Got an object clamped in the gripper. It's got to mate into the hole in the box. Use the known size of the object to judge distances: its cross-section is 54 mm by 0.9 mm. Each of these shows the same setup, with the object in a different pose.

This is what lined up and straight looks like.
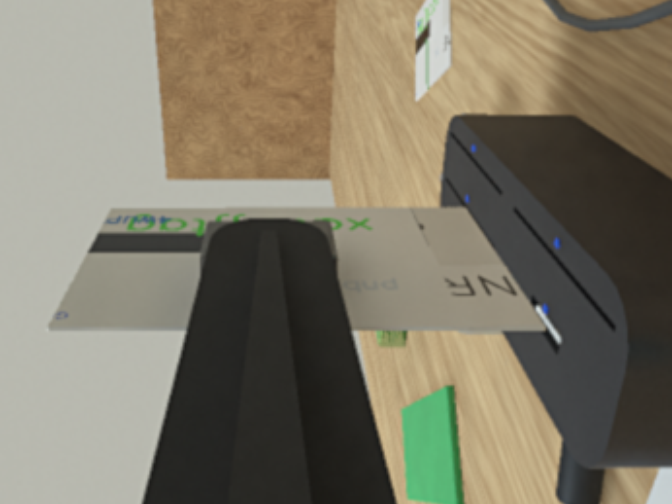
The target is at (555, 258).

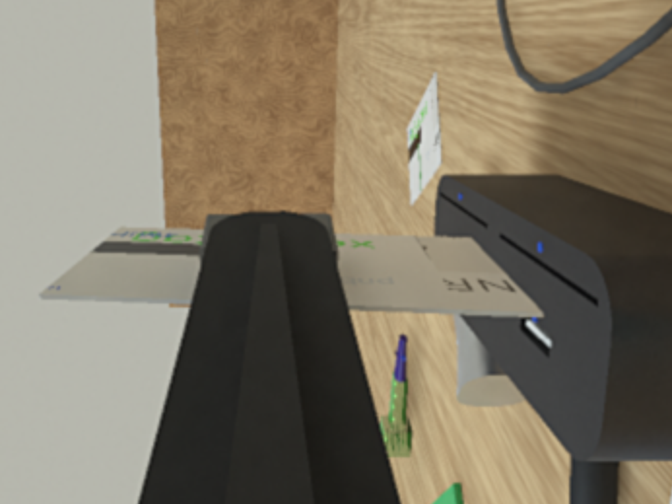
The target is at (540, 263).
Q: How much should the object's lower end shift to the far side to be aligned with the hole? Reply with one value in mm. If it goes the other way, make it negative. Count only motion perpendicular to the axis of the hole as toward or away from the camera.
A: 6
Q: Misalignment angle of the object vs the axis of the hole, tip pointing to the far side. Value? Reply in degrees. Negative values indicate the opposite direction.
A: -2.5
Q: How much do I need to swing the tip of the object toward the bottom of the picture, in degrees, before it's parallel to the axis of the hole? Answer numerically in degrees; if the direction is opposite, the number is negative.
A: -1.9
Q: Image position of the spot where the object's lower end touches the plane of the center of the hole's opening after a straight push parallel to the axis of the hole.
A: (551, 270)

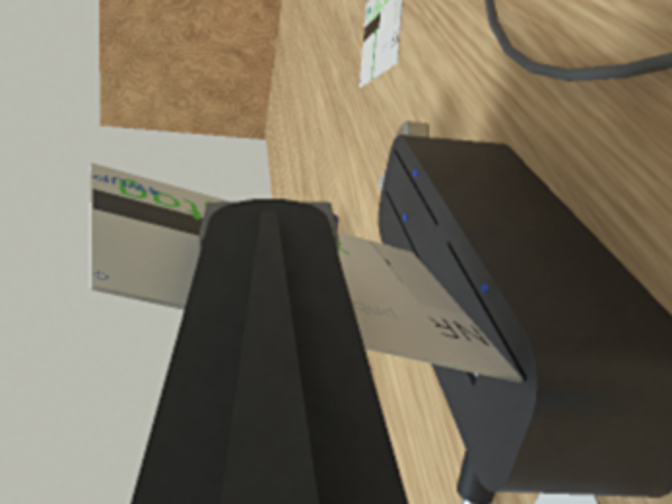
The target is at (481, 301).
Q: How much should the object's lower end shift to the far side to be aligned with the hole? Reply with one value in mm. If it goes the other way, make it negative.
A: -2
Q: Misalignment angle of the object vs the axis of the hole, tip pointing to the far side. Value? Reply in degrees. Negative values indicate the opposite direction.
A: 15.7
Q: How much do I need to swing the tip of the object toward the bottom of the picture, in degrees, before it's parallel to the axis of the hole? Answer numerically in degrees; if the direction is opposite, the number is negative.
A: -8.8
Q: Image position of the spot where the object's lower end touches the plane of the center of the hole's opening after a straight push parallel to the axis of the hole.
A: (477, 309)

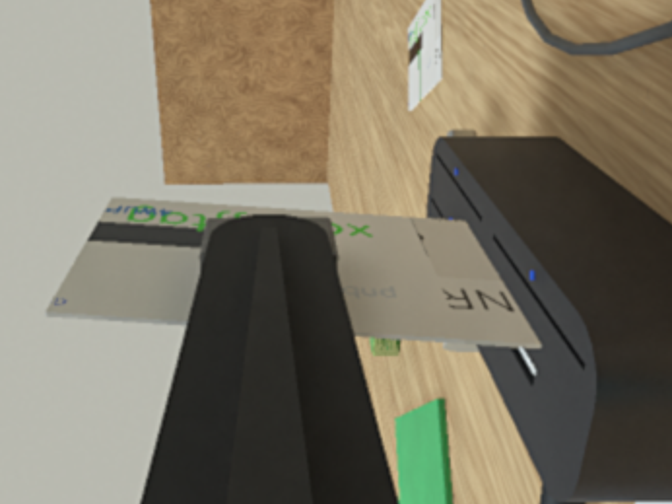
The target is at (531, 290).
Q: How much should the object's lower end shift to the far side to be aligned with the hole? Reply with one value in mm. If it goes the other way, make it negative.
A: 0
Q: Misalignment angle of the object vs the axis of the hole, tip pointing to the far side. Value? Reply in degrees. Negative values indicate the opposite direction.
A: 1.5
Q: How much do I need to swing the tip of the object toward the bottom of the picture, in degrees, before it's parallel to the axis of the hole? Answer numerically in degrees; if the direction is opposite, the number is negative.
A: -3.8
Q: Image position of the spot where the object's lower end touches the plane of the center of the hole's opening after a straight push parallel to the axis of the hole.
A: (530, 274)
